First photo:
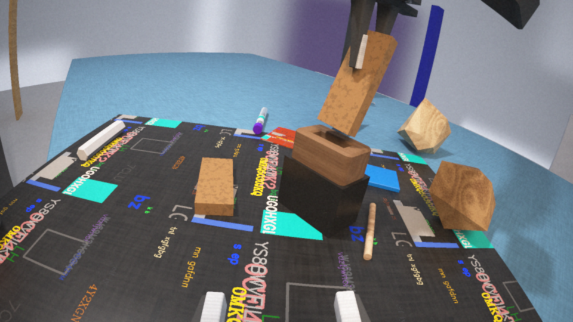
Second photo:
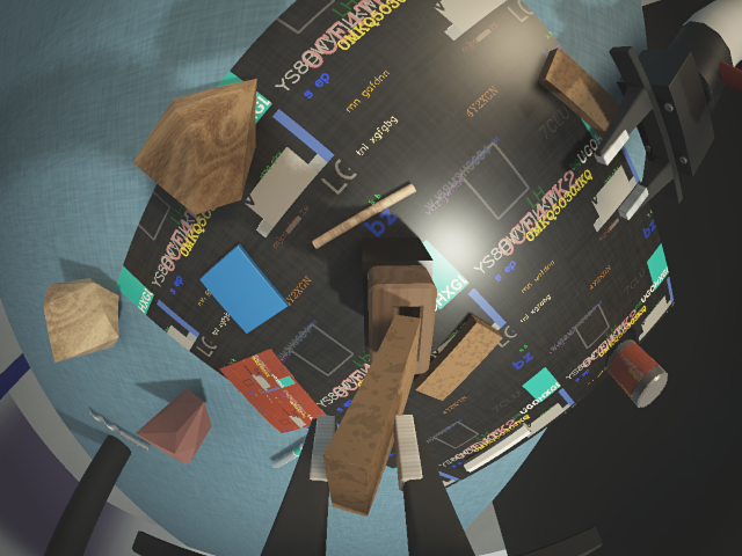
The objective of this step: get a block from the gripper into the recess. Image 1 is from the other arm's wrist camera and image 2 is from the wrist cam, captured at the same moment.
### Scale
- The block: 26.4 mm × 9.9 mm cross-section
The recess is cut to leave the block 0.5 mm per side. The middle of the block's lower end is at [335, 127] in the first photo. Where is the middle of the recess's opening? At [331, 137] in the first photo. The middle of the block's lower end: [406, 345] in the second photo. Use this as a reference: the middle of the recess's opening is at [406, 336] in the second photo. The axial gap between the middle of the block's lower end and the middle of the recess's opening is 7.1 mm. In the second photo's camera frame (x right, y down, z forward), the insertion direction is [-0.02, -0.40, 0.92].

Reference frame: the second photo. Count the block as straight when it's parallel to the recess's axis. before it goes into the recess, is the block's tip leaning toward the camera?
no
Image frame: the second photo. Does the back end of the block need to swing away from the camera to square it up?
Yes
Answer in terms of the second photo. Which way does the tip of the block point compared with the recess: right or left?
Right
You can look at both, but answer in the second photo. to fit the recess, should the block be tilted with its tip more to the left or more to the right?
left
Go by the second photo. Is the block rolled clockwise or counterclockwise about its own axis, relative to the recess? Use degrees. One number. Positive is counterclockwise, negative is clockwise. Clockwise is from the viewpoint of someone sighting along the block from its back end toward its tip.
-1
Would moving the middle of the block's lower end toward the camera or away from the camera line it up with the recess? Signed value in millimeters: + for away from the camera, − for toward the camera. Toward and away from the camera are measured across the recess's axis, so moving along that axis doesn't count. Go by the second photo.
0.8
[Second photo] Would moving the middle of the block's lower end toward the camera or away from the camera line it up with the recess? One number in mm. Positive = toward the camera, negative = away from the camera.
-0.8
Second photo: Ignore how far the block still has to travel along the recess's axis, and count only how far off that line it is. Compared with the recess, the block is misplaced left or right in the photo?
Left
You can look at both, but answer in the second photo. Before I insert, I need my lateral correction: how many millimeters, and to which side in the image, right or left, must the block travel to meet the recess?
0.8 mm, right
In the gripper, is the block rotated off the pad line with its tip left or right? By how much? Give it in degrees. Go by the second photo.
right, 18°
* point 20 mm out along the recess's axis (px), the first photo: [338, 108]
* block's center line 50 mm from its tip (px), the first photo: [367, 58]
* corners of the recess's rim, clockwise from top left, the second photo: [394, 308], [420, 308], [416, 360], [392, 361]
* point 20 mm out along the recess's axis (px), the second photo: [412, 366]
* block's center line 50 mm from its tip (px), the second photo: [369, 438]
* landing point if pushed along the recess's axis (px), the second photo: [403, 335]
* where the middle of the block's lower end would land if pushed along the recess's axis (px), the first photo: [333, 137]
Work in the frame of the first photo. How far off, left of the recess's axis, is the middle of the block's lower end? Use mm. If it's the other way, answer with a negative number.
-1.1
